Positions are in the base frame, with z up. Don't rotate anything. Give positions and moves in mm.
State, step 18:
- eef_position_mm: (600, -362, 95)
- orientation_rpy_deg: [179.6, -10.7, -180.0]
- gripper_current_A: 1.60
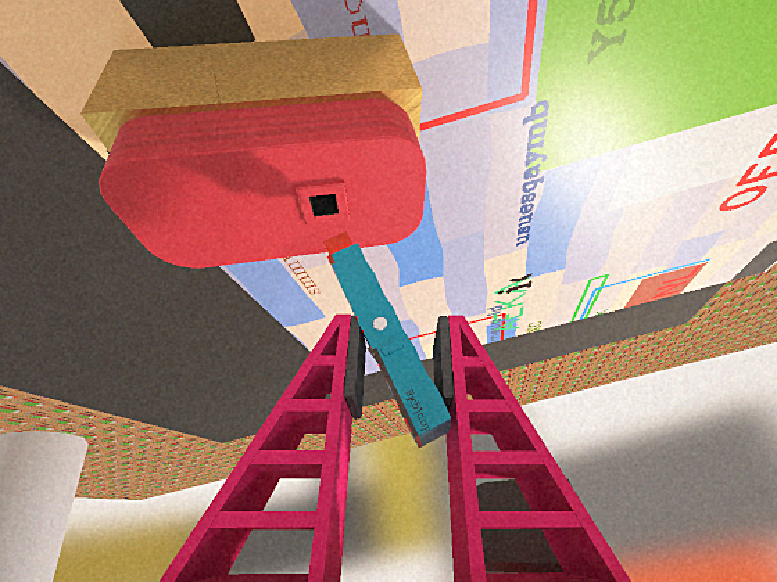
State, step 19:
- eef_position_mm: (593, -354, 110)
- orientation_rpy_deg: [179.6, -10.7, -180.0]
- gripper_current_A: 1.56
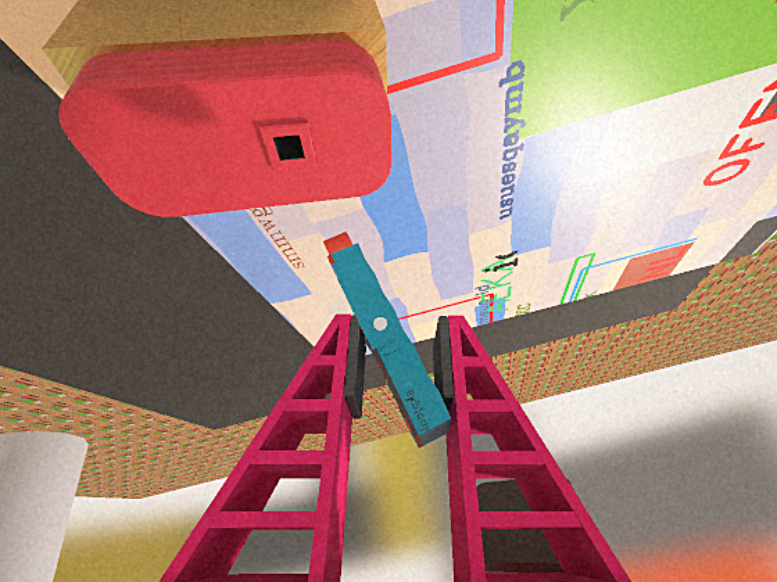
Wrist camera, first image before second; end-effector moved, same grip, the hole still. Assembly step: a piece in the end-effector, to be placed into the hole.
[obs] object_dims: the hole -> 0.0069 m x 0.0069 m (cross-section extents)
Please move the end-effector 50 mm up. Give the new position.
(593, -354, 160)
